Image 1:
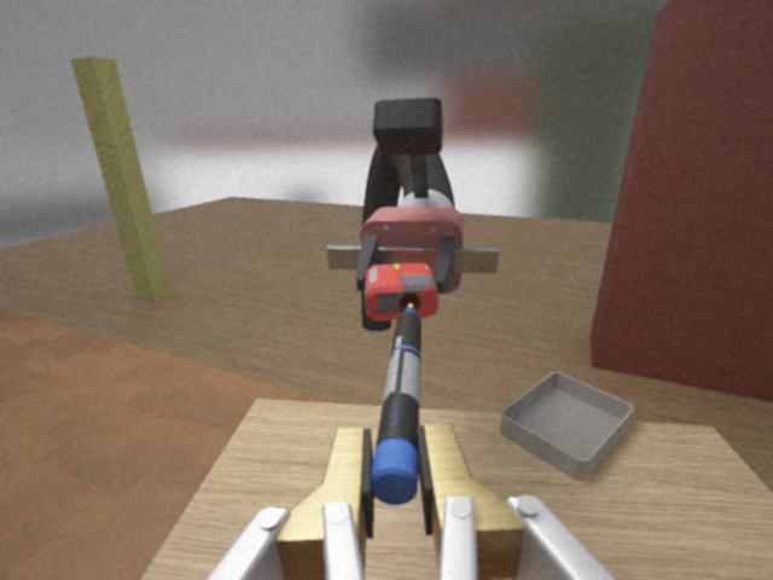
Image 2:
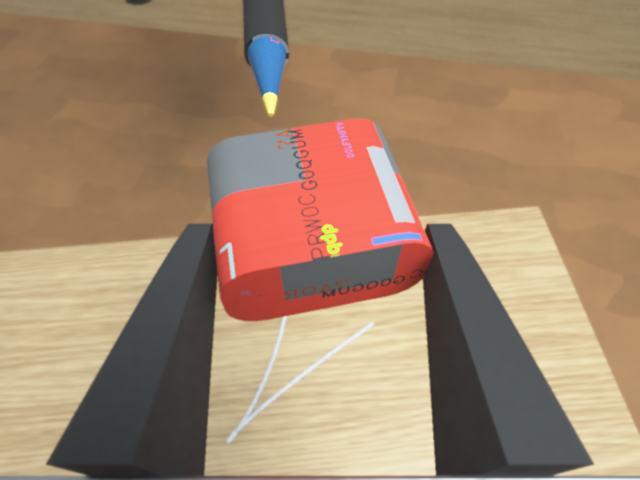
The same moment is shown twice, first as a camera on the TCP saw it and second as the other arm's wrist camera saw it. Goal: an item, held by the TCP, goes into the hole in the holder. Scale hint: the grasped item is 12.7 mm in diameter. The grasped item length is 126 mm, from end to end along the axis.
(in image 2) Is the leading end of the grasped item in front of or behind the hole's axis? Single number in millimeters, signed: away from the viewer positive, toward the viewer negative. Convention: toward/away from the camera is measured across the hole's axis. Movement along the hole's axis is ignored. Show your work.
Image 2: leading end at (270, 114), hole at (277, 156)
Image 1: leading end at (410, 305), hole at (409, 303)
Let g be the gap along the axis, d the offset away from image 2's camera, and s the offset to the right in image 2
s ≈ 0.6 mm
In image 2 it looks 10.5 mm out along the axis: 0.71 g - 0.71 d = 10.5
In image 1 it looks 1.0 mm out along the axis: 0.44 g + 0.88 d - 0.18 s = 1.0
Solving: g = 10.7 mm, d = -4.1 mm
Answer: -4.1
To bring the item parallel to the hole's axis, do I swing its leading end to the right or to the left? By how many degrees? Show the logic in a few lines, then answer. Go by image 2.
Leading end at (270, 114)
30 mm back along its center line: (265, 39)
If it were straight, that would be at (255, 48)
The difference has a component of 11.6 px to the right
At about 3.44 px/mm, that's 11.6 / 3.44 = 3.4 mm
Its back end leans asin(3.4 / 30) = 7° that way, so its leading end points to the left
Answer: 7 deg right
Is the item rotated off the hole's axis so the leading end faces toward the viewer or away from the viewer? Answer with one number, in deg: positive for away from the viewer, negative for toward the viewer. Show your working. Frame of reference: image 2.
Leading end at (270, 114)
30 mm back along its center line: (265, 39)
If it were straight, that would be at (255, 48)
The difference has a component of 6.4 px toward the viewer
At about 3.23 px/mm, that's 6.4 / 3.23 = 2.0 mm
Its back end leans asin(2.0 / 30) = 4° that way, so its leading end points away from the viewer
Answer: 4
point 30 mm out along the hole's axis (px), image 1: (414, 329)
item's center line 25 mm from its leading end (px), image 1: (408, 324)
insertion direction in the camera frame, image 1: [-0.02, -0.41, 0.91]
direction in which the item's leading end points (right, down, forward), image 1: [0.09, -0.34, 0.94]
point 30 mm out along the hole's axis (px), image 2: (261, 82)
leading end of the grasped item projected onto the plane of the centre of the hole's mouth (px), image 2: (277, 143)
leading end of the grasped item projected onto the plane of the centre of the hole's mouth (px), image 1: (409, 296)
